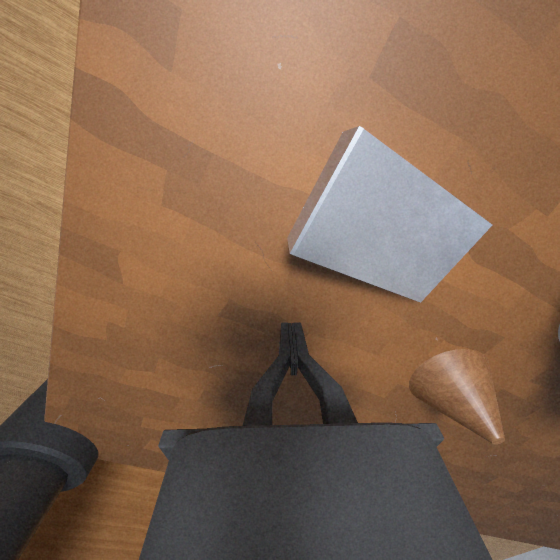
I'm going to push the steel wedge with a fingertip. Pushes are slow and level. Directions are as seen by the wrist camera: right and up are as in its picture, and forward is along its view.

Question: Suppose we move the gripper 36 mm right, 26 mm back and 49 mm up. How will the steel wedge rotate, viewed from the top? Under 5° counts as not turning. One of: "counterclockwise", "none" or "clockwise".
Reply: none

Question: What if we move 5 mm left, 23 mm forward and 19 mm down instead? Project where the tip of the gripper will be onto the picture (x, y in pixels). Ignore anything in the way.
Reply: (282, 347)
